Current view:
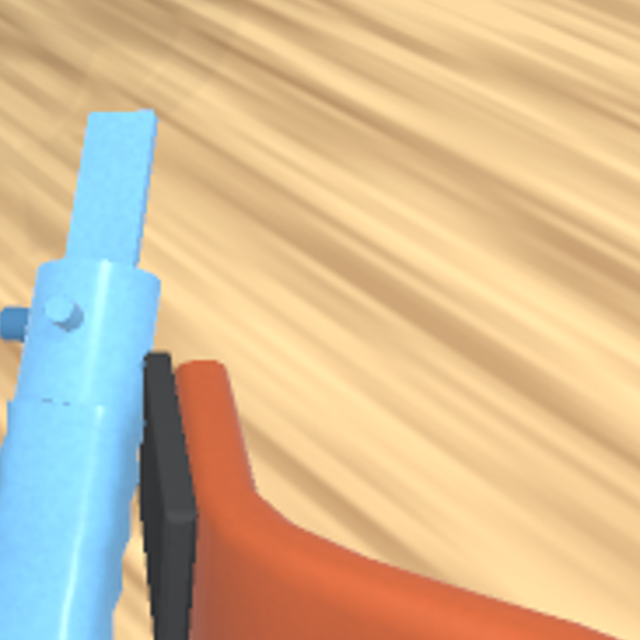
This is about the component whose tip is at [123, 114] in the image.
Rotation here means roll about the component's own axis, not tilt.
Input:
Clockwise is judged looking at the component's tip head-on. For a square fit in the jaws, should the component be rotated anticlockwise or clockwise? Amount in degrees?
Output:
Anticlockwise, 22 degrees

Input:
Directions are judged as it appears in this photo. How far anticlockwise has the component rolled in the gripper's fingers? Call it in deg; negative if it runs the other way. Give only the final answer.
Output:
22

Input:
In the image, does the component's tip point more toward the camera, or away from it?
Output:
Away
